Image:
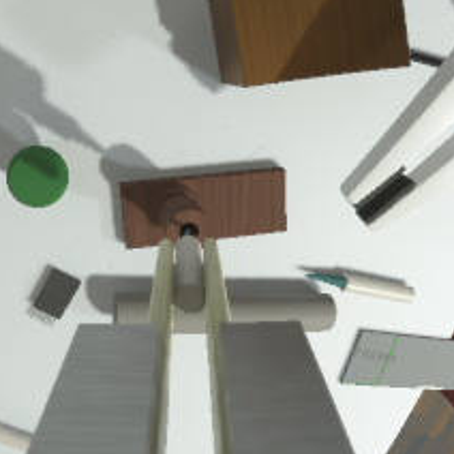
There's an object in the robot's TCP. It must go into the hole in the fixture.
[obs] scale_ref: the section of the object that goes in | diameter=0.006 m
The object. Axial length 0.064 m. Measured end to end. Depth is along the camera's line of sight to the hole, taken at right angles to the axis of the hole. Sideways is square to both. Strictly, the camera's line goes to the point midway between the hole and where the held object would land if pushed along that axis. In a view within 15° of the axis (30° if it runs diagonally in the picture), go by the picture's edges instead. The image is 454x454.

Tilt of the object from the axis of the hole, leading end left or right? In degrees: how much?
right, 8 degrees
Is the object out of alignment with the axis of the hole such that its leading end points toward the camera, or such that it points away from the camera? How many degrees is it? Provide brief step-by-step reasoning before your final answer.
Leading end at (187, 230)
50 mm back along its center line: (188, 280)
If it were straight, that would be at (216, 283)
The difference has a component of 14.7 px toward the camera
At about 3.16 px/mm, that's 14.7 / 3.16 = 4.7 mm
Its tail end leans asin(4.7 / 50) = 5° that way, so its leading end points away from the camera
So: away, 5 degrees
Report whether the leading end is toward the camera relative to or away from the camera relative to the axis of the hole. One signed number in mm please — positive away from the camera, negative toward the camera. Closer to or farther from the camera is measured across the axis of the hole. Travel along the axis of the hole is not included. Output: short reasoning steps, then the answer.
Leading end at (187, 230), hole at (189, 232)
Gap along the axis ≈ 0.2 mm
Pushed straight in, it lands at (187, 230)
Its miss has a component of 2.4 px toward the camera
Scale that way ≈ 2.52 px/mm
Offset = 2.4 / 2.52 = 1.0 mm
So: -1.0
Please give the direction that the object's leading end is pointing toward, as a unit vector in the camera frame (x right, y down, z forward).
[0.06, -0.27, 0.96]
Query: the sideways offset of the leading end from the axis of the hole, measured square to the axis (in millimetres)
1.0 mm
